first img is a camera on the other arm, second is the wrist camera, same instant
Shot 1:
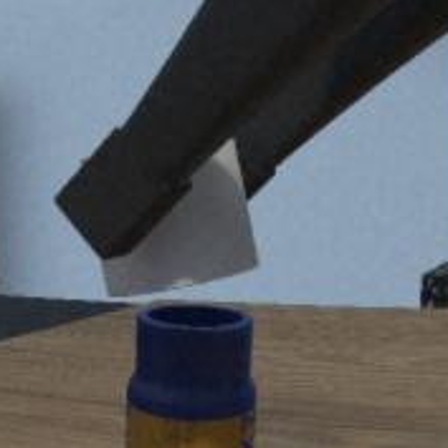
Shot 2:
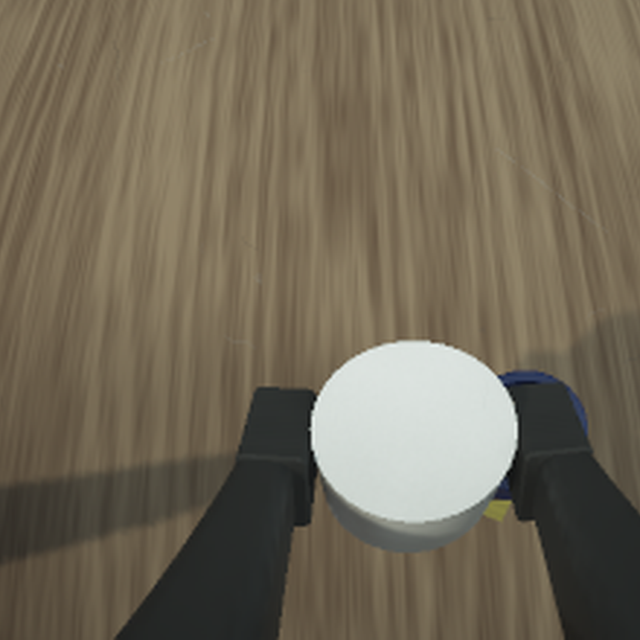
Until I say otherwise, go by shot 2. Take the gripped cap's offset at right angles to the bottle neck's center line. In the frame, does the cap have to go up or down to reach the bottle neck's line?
It has to go up in the frame.

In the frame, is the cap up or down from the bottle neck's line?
It's down from the line in the frame.

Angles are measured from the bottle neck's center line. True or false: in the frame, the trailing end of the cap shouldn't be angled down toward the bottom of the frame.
False

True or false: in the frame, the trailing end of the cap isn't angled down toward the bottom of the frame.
True

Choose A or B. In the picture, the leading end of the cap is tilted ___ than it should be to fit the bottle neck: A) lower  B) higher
A

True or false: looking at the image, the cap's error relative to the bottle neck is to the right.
False

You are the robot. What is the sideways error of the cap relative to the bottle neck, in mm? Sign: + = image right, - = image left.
-23.6 mm

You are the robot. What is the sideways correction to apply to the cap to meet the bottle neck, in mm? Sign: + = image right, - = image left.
+23.6 mm
